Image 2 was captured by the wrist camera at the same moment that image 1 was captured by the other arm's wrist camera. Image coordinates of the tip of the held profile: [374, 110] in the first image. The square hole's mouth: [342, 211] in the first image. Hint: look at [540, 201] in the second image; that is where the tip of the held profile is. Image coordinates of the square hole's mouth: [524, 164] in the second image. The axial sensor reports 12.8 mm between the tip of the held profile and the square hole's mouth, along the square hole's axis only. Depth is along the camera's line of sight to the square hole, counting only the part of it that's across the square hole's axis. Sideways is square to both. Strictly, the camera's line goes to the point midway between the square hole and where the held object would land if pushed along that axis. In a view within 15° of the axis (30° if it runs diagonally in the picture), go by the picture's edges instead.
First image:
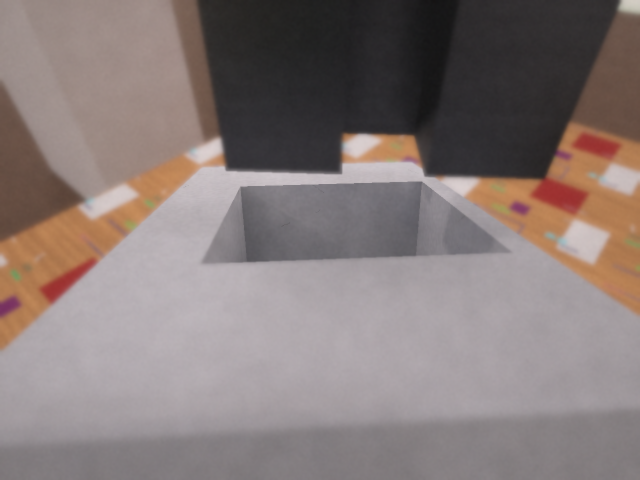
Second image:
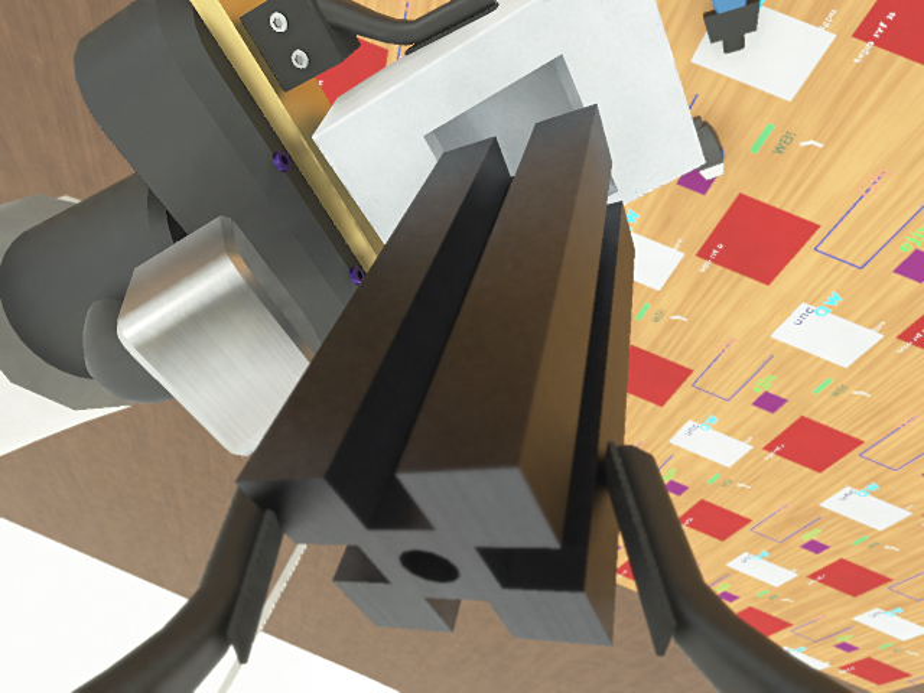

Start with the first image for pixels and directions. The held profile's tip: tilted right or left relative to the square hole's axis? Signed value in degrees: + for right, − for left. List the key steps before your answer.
Tip at [374, 110]
10 mm back along its center line: [383, 19]
If it were straight, that would be at [378, 18]
The difference has a component of 4.1 px right
At about 9.18 px/mm, that's 4.1 / 9.18 = 0.4 mm
Its back end leans asin(0.4 / 10) = 2° that way, so its tip points left
=> -2
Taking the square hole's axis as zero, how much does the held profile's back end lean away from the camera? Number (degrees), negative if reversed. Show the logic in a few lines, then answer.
If it were straight, the held profile would be seen about 86° from end-on
It's seen about 67° from end-on
Its back end leans 86 - 67 = 19° toward the camera, so its tip points away from the camera
=> -19
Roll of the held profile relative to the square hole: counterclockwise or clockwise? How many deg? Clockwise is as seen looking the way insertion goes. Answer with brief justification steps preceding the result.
Across its tip, its midline runs from [253, 107] to [498, 113]
Matched to the square hole, that would run from [251, 113] to [494, 107]
So it's rolled about 6° clockwise
=> Clockwise, 6°
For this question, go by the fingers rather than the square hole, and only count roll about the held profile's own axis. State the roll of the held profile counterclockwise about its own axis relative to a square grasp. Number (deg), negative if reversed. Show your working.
Across its tip, its midline runs from [253, 107] to [498, 113]
Square in the fingers, that would run from [270, 90] to [502, 135]
So it's rolled about 24° counterclockwise
=> 24
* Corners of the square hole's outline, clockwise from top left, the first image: [240, 186], [421, 181], [512, 252], [200, 264]
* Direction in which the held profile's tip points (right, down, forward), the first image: [0.00, 0.76, 0.65]
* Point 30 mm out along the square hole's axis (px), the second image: [548, 216]
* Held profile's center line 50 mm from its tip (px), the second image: [486, 380]
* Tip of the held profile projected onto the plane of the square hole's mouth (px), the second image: [531, 181]
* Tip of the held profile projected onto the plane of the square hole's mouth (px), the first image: [371, 210]
